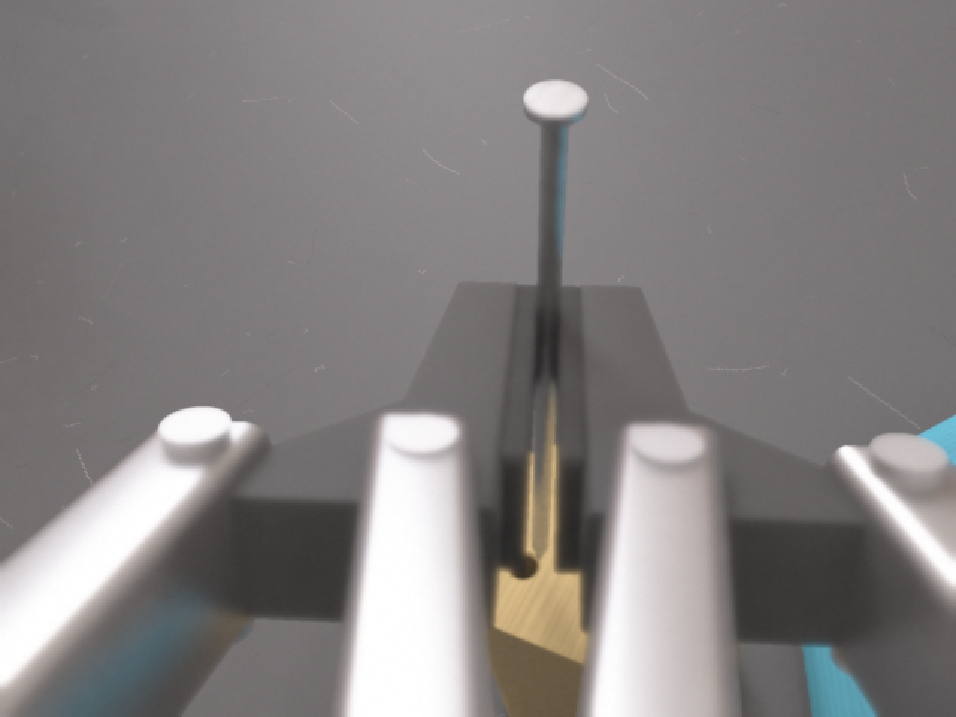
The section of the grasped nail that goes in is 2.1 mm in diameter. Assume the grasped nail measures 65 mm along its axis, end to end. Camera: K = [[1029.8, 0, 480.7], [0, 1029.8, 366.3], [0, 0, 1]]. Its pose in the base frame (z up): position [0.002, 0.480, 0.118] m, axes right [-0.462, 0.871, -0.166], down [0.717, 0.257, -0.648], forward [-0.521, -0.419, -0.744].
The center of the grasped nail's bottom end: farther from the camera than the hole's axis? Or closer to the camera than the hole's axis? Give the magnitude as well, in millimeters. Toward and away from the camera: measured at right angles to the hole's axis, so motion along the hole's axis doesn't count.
1.1 mm closer
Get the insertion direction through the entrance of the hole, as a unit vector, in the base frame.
[0.00, 0.00, -1.00]
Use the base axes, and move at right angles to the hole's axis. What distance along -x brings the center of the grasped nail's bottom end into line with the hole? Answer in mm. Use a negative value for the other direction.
-0.4
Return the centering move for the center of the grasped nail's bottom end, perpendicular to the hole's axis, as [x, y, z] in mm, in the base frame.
[0.4, -2.4, 0.0]
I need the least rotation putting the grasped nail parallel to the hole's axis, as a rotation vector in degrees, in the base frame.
[7, 5, 0]
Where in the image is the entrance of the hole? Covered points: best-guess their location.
x=523, y=565
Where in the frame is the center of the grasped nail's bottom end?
x=539, y=558
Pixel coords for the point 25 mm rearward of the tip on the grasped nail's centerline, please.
x=544, y=430
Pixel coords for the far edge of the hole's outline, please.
x=520, y=553
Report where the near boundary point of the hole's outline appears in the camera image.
x=526, y=577
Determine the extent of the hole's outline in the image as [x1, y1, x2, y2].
[510, 553, 537, 577]
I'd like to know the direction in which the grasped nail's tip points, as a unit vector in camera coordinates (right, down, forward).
[0.02, 0.67, 0.74]
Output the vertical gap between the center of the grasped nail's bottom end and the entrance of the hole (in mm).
2.5
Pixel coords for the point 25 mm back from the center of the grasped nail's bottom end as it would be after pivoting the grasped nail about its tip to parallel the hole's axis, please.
x=510, y=436
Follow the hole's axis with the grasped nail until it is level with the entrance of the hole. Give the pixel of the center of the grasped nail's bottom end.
x=542, y=569
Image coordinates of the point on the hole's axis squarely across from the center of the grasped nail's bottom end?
x=520, y=555
